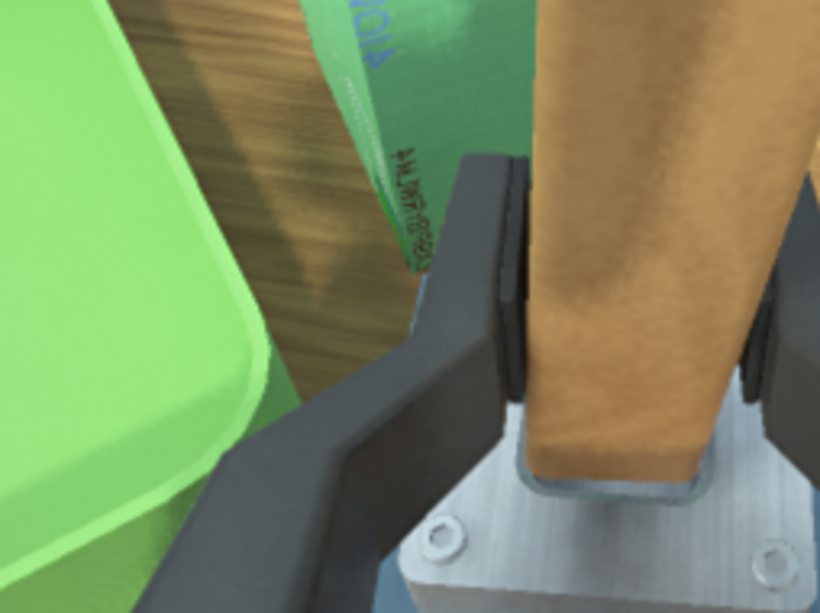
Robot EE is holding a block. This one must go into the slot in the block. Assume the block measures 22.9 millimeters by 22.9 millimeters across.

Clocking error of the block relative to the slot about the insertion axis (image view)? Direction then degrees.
CCW 4 deg
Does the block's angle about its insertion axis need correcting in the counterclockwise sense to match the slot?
No.
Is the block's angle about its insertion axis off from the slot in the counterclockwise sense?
Yes.
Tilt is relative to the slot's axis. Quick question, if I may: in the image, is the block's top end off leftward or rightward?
It is off 4° rightward.
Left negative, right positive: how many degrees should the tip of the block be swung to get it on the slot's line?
4°
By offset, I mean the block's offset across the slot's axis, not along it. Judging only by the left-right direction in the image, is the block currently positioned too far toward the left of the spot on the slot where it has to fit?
Yes
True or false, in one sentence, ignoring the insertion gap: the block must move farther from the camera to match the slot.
True, it must move farther from the camera.
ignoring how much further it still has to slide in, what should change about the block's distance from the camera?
make it farther
